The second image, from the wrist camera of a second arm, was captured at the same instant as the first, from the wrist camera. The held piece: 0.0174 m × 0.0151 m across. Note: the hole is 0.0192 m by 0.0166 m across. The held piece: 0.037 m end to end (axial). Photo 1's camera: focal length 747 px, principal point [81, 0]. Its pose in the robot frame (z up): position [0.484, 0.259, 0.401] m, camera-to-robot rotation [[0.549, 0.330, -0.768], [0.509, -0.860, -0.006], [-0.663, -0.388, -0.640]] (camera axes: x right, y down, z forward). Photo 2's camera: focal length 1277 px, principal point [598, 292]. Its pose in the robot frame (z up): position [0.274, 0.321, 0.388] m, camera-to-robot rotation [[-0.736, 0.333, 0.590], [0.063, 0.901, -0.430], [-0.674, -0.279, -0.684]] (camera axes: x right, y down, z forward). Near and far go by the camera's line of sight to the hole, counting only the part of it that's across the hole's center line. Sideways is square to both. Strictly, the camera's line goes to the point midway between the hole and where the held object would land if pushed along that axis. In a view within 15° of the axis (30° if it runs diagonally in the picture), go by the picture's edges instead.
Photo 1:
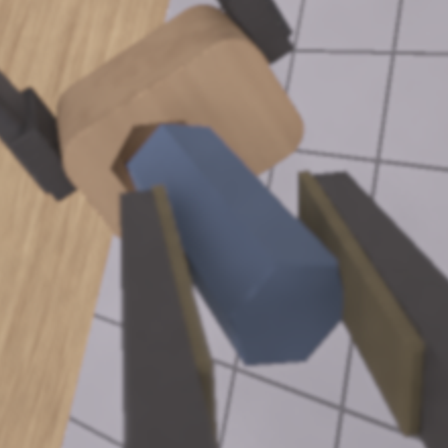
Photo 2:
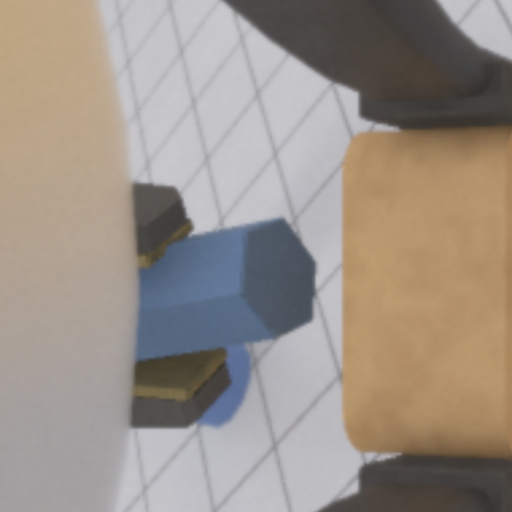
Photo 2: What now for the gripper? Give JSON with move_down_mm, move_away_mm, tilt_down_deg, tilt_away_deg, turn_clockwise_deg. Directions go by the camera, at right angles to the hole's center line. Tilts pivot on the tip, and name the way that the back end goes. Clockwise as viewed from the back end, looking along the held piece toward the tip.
{"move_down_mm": -3.3, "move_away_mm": 6.2, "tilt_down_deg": -8, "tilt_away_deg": -7, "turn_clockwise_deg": -14}
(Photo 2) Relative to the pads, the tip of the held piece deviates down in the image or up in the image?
Up
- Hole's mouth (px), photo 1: [160, 162]
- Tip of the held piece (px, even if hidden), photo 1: [174, 164]
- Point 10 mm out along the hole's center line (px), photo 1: [172, 191]
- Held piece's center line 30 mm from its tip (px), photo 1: [265, 281]
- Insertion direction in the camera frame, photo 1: [-0.10, -0.29, 0.95]
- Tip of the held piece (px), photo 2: [281, 276]
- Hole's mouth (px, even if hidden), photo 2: [391, 251]
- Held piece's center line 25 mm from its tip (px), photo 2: [142, 301]
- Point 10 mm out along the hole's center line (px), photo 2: [326, 251]
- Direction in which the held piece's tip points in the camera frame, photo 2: [0.90, -0.14, -0.42]
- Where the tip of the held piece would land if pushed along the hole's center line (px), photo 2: [370, 276]
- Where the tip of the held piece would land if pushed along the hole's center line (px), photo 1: [158, 128]
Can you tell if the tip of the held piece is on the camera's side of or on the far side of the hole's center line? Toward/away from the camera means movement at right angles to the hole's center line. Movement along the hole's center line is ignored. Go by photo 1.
Camera's side
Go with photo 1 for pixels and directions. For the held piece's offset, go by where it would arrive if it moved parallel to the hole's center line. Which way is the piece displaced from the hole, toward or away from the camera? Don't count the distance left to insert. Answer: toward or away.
toward
